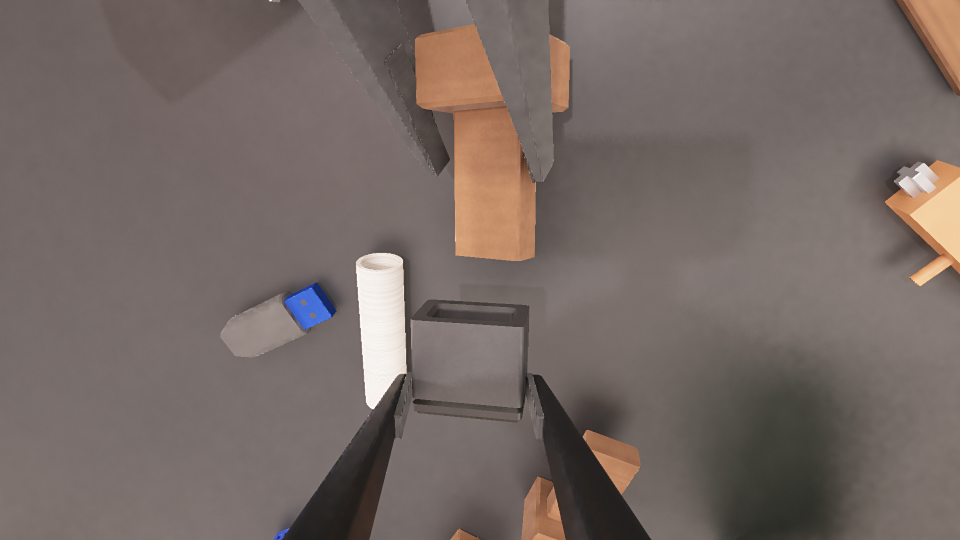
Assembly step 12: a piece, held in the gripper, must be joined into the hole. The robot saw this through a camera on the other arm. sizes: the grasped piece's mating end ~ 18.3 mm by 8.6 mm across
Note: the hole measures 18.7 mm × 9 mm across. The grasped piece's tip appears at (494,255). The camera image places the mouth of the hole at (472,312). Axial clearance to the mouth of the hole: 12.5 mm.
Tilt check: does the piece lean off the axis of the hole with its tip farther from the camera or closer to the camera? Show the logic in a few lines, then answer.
If it were straight, the piece would be seen about 78° from end-on
It's seen about 81° from end-on
Its tail end leans 81 - 78 = 3° farther from the camera, so its tip points closer to the camera
=> closer
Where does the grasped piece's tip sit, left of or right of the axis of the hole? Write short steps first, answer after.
Tip at (494,255), hole at (472,312)
Gap along the axis ≈ 12.5 mm
Pushed straight in, it lands at (493,304)
Its miss has a component of 21.2 px right
Scale that way ≈ 4.1 px/mm
Offset = 21.2 / 4.1 = 5.2 mm
=> right
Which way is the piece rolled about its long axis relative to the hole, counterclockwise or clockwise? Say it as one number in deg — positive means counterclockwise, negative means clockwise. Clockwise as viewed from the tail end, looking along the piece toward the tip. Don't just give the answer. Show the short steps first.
Across its tip, its midline runs from (463,253) to (527,258)
Matched to the hole, that would run from (457,255) to (532,256)
So it's rolled about 24° clockwise
=> -24
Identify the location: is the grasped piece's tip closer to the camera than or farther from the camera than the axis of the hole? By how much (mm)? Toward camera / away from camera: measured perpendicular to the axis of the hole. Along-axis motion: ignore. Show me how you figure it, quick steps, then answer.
Tip at (494,255), hole at (472,312)
Gap along the axis ≈ 12.5 mm
Pushed straight in, it lands at (493,304)
Its miss has a component of 7.7 px farther from the camera
Scale that way ≈ 1.26 px/mm
Offset = 7.7 / 1.26 = 6.1 mm
=> farther, 6.1 mm
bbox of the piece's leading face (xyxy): [453, 251, 536, 261]
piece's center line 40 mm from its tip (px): (494,84)
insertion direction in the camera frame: [-0.01, 0.97, 0.23]
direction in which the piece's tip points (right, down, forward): [0.00, 0.98, 0.18]
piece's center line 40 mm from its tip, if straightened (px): (497,82)
